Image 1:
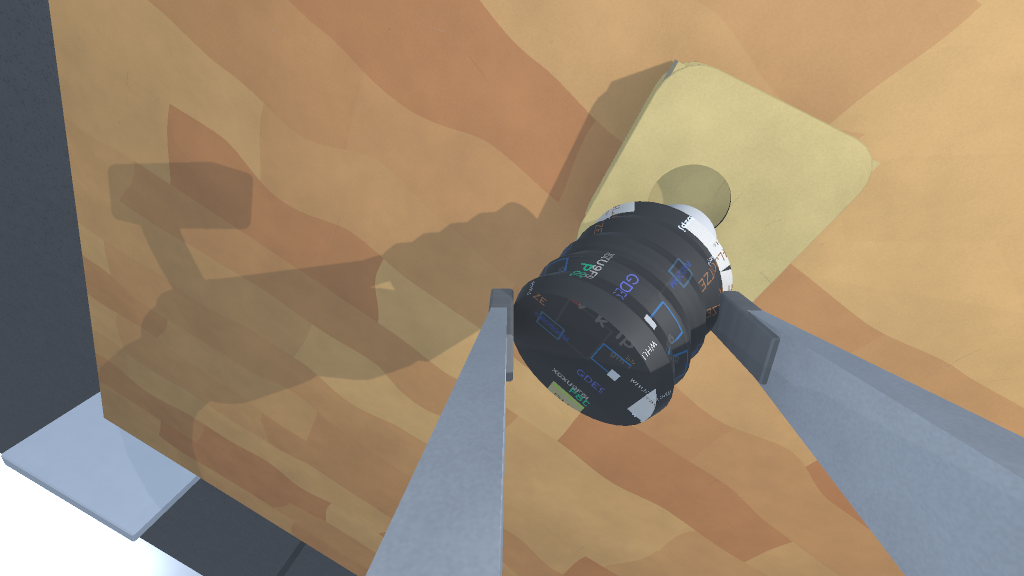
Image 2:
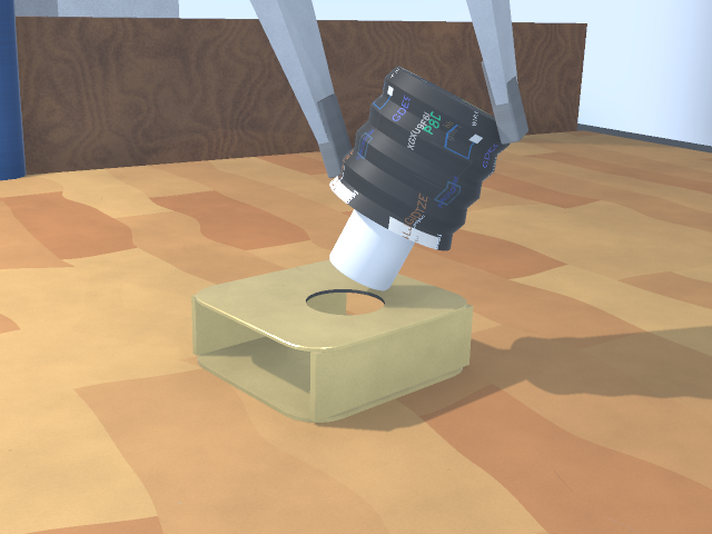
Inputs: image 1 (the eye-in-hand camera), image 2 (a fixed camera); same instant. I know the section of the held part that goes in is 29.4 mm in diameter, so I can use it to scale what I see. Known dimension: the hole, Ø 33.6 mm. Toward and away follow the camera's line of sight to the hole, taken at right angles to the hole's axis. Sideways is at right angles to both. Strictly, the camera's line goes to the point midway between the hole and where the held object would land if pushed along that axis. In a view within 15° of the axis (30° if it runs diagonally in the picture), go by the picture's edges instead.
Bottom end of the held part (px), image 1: (681, 233)
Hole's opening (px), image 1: (687, 203)
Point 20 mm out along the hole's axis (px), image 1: (691, 219)
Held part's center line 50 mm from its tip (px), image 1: (626, 300)
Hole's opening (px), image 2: (345, 301)
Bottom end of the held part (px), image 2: (358, 273)
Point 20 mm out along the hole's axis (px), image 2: (346, 256)
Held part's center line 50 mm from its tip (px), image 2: (414, 171)
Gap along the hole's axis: 9.9 mm
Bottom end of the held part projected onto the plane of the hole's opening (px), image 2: (358, 295)
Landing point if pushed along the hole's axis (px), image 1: (680, 225)

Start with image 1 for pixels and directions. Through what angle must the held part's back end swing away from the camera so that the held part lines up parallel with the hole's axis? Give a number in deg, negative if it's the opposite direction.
-3

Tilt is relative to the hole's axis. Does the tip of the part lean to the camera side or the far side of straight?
It leans to the camera side, by 3°.

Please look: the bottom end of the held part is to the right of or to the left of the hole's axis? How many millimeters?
Left, 4.8 mm

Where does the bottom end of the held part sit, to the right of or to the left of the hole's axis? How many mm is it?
Left, 4.8 mm

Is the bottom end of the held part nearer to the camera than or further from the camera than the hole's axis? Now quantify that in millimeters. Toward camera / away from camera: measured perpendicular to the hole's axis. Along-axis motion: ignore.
Further, 9.3 mm

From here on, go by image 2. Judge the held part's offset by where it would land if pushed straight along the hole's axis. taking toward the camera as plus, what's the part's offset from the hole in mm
-8.9 mm

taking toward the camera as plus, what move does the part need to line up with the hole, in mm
+8.9 mm

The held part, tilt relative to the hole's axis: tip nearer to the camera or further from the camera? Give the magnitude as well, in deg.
Nearer, 1 degree

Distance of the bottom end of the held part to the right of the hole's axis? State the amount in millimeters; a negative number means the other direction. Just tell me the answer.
5.4

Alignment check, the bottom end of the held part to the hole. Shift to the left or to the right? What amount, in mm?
Left, 5.4 mm

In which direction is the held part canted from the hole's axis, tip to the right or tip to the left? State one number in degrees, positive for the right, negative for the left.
-26

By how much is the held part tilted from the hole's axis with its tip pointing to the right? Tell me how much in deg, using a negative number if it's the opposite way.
-26
